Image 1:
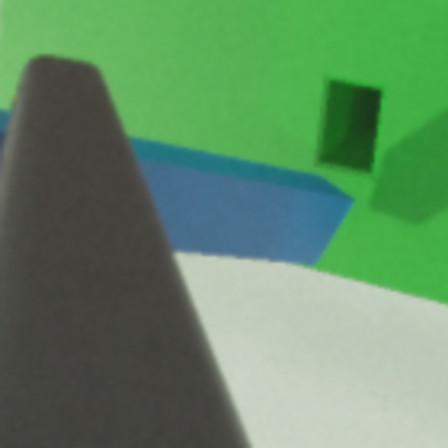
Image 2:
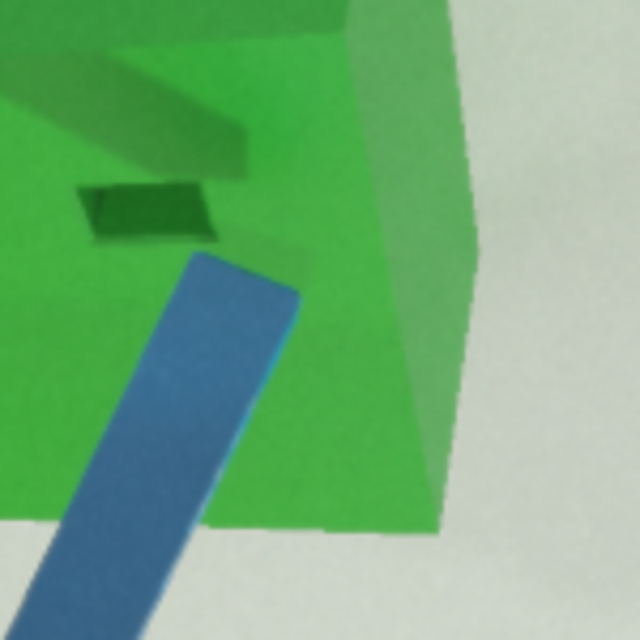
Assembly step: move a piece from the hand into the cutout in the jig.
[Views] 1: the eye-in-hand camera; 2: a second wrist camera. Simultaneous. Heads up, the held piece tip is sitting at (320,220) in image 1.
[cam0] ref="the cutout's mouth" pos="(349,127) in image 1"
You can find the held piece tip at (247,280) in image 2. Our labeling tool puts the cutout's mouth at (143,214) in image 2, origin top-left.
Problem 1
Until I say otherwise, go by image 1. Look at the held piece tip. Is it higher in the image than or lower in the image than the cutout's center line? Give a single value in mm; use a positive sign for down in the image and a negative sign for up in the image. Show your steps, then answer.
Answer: Tip at (320,220), cutout at (349,127)
Gap along the axis ≈ 7.4 mm
Pushed straight in, it lands at (339,205)
Its miss has a component of 79.1 px down in the image
Scale that way ≈ 7.56 px/mm
Offset = 79.1 / 7.56 = 10.5 mm
Answer: 10.5
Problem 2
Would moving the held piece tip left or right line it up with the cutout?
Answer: Right
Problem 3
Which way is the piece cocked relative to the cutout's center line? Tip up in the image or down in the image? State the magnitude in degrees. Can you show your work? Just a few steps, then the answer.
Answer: Tip at (320,220)
30 mm back along its center line: (192,201)
If it were straight, that would be at (221,297)
The difference has a component of 83.7 px up in the image
At about 8.94 px/mm, that's 83.7 / 8.94 = 9.4 mm
Its rear end leans asin(9.4 / 30) = 18° that way, so its tip points down in the image
Answer: Down, 18 deg
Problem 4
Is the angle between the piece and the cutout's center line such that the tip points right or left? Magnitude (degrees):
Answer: Right, 8 deg
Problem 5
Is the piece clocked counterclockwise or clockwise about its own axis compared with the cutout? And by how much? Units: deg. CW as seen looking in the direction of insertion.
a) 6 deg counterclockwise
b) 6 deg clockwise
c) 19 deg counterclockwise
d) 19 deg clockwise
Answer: d
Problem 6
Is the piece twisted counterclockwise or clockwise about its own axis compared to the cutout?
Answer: Clockwise
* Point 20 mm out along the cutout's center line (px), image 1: (291,164)
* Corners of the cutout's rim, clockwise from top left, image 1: (328,80), (381,90), (370,174), (318,162)
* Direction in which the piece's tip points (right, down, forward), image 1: [0.62, 0.16, 0.77]
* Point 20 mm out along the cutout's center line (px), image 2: (97,405)
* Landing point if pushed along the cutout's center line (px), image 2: (262,210)
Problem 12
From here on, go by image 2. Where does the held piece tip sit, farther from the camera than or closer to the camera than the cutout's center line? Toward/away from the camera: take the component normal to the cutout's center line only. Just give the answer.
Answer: Closer
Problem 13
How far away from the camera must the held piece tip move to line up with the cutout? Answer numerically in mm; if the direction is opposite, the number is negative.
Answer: 3.5
